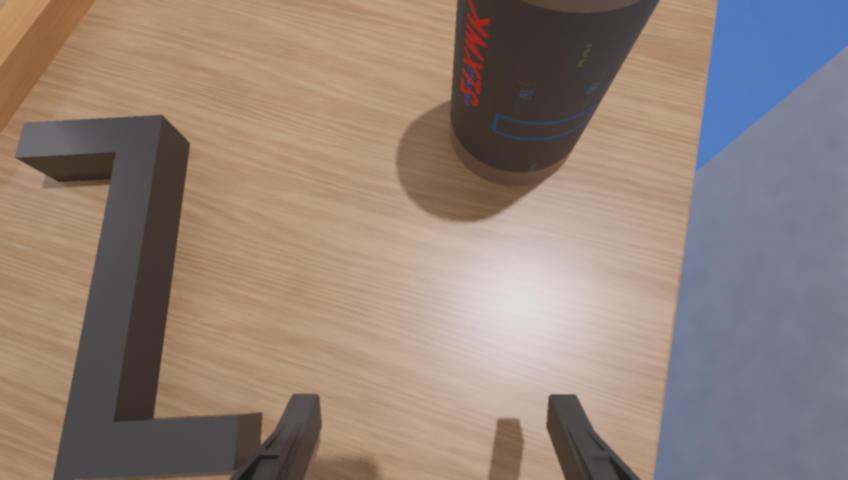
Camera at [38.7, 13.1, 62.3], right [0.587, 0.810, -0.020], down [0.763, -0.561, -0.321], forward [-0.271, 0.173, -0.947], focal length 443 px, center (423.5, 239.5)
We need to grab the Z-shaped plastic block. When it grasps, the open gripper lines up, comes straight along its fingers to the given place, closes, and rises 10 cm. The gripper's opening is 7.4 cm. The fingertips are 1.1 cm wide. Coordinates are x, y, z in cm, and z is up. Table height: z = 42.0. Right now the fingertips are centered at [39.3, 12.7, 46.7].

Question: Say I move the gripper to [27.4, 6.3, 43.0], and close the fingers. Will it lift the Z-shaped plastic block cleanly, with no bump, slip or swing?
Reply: Yes.

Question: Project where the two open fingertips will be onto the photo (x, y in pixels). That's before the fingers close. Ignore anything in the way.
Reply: [84, 269] and [245, 269]

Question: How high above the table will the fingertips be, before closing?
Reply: 1.0 cm
